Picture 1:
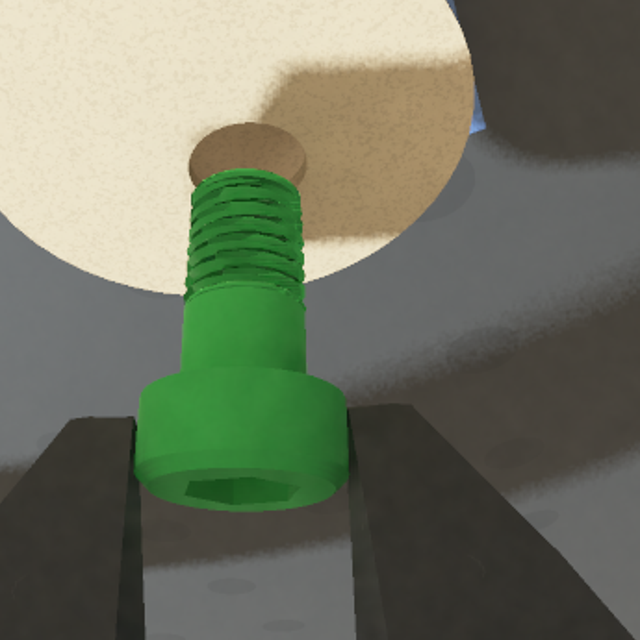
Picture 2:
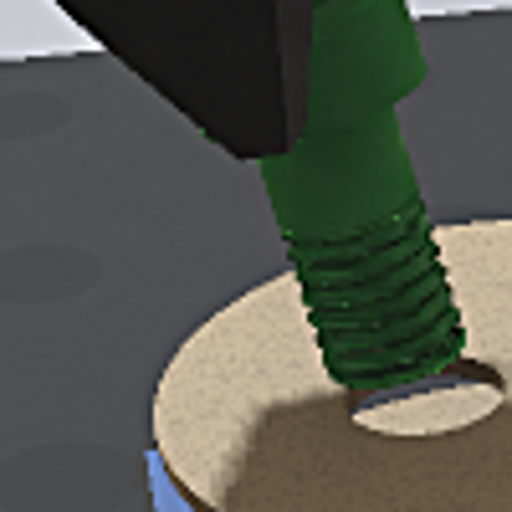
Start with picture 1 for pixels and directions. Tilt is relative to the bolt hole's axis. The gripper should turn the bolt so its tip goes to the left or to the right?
So the tip goes to the left.

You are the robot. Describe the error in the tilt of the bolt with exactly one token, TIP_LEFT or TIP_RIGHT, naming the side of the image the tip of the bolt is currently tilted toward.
TIP_RIGHT

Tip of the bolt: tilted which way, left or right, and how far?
3.6° to the right

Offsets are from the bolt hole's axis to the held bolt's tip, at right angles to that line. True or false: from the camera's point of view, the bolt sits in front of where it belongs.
False

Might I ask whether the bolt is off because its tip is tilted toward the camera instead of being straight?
Yes
